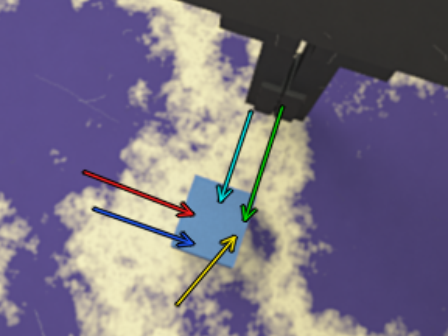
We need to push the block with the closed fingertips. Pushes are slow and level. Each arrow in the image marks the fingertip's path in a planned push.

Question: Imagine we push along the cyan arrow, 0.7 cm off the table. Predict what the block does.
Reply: It slides along with almost no turn.

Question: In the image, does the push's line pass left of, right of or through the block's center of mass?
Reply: Through it

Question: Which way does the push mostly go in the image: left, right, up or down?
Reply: down
